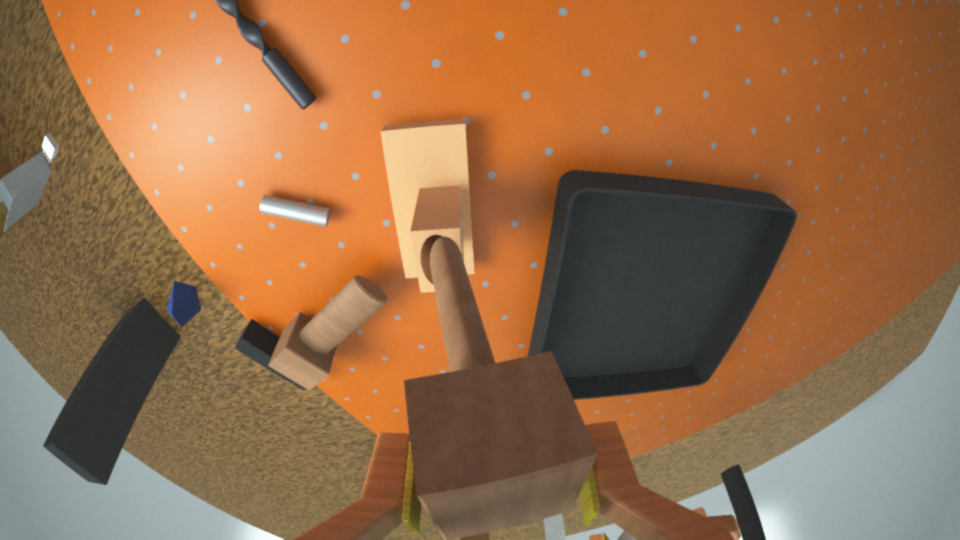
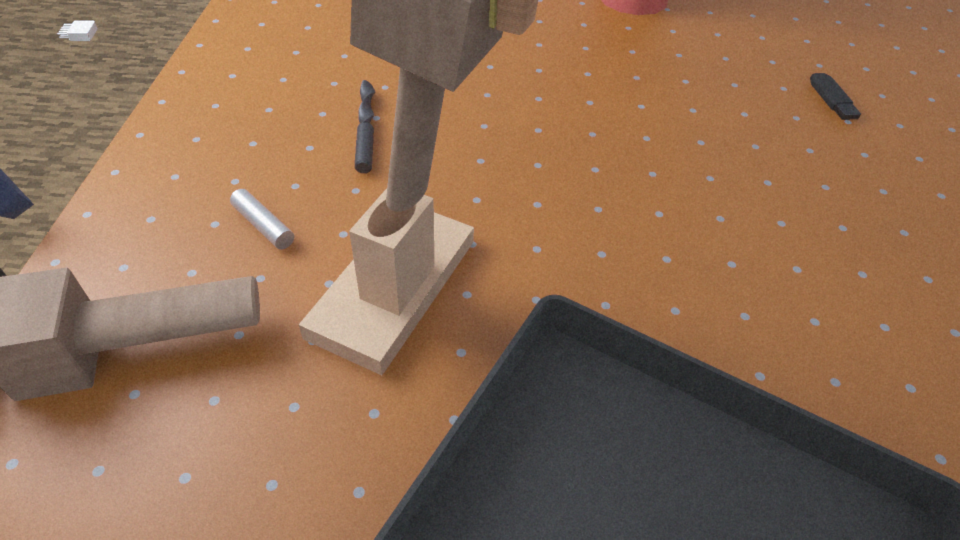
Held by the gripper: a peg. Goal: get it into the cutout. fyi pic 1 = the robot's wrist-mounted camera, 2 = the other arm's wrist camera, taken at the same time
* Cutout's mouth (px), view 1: (438, 262)
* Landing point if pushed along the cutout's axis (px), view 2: (408, 208)
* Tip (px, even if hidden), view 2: (407, 192)

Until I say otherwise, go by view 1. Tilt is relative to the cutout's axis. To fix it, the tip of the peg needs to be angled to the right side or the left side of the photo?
It needs to be angled to the right side.

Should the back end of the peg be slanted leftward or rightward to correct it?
It should be slanted leftward.

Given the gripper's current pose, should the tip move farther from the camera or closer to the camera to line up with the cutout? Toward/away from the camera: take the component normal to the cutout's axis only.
Farther

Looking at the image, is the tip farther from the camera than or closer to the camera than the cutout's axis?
Closer
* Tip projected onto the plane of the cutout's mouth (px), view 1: (446, 250)
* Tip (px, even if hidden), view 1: (446, 262)

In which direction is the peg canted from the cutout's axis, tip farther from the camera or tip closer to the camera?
Farther

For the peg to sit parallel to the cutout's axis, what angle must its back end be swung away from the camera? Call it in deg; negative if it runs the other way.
2
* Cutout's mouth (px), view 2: (392, 214)

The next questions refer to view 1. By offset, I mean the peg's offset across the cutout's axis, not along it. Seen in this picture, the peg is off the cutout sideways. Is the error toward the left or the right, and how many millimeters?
Toward the right, 3.2 mm

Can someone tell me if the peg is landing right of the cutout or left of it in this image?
It's landing right of it.
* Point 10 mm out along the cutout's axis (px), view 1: (437, 275)

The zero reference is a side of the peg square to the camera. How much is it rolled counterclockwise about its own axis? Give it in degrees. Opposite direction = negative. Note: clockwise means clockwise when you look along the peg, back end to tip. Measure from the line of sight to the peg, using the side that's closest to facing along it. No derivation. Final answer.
-5
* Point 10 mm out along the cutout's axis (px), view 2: (391, 196)
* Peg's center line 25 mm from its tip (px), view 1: (455, 300)

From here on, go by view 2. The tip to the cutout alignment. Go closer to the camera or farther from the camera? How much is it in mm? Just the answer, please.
2.9 mm closer

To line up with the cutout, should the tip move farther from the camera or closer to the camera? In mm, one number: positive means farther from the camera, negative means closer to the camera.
-2.9
